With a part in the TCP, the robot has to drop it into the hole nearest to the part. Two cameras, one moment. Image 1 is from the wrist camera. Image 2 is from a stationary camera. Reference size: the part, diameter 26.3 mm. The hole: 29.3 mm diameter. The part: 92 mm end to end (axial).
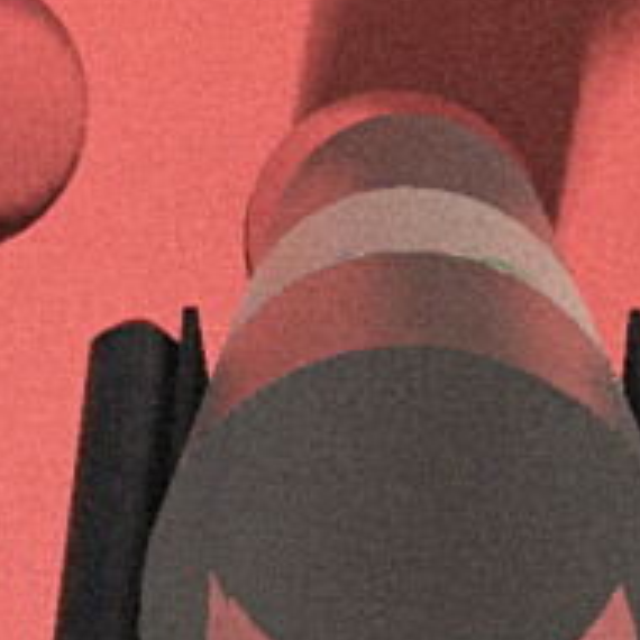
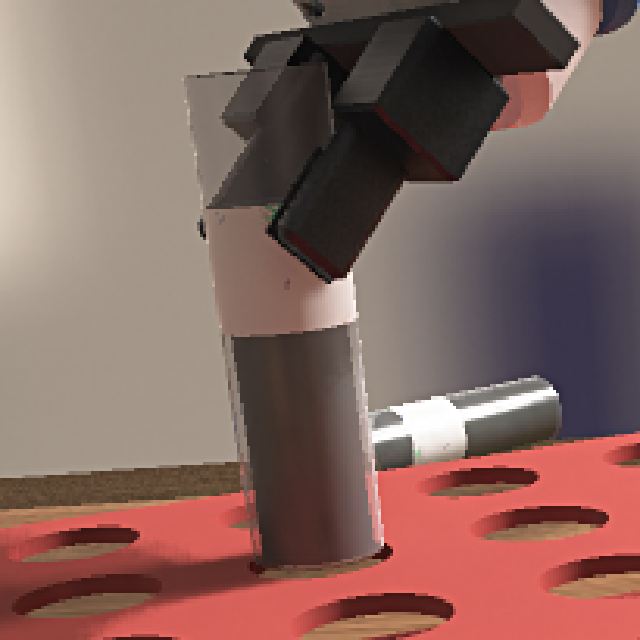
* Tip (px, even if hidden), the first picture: [409, 249]
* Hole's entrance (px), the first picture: [395, 243]
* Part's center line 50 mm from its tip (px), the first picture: [412, 389]
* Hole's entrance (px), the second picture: [320, 558]
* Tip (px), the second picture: [319, 555]
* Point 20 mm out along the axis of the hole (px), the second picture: [308, 460]
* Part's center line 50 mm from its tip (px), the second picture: [285, 303]
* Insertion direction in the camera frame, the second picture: [0.09, 0.94, 0.34]
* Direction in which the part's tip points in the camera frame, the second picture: [0.10, 0.94, 0.34]
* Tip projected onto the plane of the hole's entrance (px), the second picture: [319, 556]
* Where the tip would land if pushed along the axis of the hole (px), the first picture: [409, 248]
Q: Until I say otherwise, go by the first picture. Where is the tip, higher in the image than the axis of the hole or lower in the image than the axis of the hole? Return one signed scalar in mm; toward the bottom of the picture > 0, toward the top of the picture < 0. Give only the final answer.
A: 0.4
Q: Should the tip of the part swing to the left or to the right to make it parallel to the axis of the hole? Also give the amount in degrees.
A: 0°
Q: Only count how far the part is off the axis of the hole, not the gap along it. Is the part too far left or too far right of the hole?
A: right
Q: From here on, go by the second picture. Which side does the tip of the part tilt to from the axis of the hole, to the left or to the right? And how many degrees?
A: 0°
